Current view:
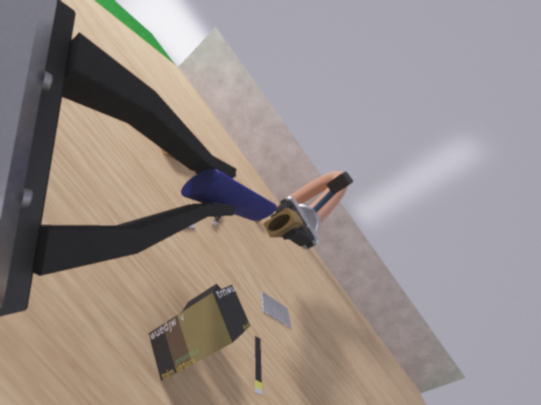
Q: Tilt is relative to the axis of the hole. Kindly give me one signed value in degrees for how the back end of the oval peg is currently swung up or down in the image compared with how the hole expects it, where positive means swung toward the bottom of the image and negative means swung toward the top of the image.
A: -5°
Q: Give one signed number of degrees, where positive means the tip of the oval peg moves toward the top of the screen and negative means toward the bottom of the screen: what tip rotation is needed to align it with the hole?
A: 5
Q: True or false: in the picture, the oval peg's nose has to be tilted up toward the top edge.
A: True
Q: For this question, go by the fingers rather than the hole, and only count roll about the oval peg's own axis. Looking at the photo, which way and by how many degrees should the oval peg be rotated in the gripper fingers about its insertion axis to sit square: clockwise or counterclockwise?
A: clockwise, 18°
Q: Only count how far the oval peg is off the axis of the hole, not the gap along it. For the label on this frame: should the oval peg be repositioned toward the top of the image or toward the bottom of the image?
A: Bottom
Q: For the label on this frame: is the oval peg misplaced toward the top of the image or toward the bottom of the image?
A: Top
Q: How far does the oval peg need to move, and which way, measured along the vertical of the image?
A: 7 mm toward the bottom
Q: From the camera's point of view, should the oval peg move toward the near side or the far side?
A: Toward the far side.
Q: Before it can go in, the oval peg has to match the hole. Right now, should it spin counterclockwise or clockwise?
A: counterclockwise
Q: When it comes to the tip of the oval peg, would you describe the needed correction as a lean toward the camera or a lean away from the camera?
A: Away
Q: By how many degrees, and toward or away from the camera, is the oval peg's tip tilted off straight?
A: 8 degrees, toward the camera.
